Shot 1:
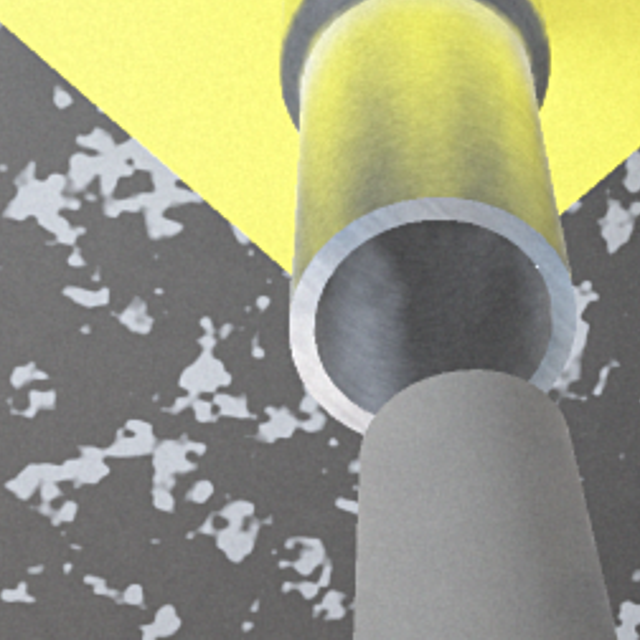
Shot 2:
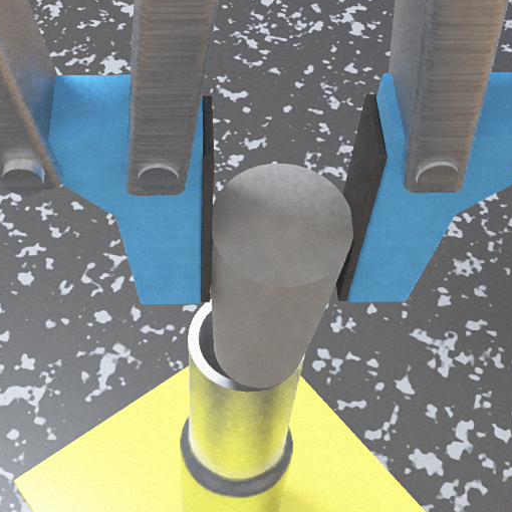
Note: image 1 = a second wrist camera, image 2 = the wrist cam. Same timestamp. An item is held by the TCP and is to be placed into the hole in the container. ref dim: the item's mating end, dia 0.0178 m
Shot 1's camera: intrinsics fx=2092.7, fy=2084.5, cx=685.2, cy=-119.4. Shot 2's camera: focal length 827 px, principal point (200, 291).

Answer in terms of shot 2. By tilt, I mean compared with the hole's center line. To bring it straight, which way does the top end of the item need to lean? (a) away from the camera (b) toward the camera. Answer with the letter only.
a
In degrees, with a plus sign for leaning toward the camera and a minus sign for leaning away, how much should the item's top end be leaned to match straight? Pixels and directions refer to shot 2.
-7°
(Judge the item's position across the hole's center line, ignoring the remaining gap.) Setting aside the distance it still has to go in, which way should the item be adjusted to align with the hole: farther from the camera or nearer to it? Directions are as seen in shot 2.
Farther
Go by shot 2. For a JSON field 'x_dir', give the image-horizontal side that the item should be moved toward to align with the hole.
left
